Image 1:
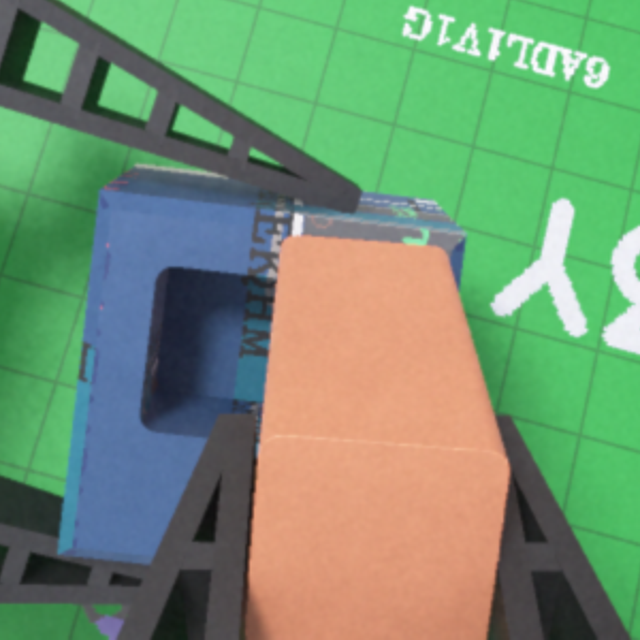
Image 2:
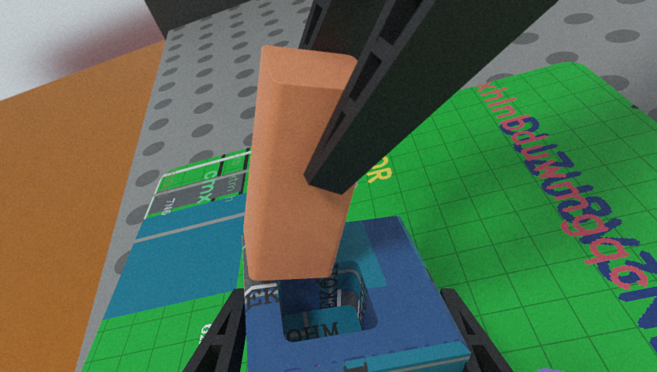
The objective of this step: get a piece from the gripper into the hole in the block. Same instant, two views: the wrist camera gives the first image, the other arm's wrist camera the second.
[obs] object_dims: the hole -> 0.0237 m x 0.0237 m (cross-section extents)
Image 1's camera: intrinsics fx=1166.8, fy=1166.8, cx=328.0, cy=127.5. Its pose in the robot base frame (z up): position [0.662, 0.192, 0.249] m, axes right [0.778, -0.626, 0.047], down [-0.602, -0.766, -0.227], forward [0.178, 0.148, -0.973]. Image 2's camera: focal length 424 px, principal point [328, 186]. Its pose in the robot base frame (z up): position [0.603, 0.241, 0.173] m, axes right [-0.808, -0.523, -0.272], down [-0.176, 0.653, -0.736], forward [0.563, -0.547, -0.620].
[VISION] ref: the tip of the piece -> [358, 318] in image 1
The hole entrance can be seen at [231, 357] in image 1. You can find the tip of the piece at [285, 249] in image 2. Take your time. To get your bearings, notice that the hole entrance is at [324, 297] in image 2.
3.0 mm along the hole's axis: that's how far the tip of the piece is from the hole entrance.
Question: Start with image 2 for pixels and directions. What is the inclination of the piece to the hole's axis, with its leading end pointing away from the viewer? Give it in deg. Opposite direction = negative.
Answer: -1

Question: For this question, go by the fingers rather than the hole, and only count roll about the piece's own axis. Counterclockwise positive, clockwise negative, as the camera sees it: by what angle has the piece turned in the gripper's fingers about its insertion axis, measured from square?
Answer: -5°

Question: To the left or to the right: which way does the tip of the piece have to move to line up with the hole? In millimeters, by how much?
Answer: Right, 10.1 mm

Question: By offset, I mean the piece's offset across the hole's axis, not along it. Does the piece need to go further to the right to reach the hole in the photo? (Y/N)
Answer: Y

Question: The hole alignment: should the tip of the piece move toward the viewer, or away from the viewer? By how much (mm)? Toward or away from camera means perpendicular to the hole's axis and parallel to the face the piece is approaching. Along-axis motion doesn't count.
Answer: Toward, 15.6 mm

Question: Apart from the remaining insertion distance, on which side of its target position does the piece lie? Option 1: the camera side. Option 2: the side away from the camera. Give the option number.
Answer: 2

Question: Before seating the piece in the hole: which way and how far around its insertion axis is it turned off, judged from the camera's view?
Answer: counterclockwise 2°

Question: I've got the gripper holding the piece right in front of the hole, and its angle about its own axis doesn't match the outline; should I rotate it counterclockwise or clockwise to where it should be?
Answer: Rotate it 2° clockwise.

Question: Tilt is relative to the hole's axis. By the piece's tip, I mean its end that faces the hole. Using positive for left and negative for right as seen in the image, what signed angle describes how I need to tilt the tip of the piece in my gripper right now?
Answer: -11°
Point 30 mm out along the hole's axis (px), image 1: [218, 424]
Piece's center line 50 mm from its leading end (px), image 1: [372, 527]
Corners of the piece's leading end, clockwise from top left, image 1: [281, 233], [449, 247], [431, 400], [269, 388]
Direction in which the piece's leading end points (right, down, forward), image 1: [0.00, -0.24, 0.97]
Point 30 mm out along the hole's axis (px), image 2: [324, 208]
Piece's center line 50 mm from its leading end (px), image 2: [315, 86]
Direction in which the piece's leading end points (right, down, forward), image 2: [-0.19, 0.82, 0.55]
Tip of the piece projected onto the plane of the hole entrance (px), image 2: [286, 257]
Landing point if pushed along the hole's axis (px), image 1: [356, 313]
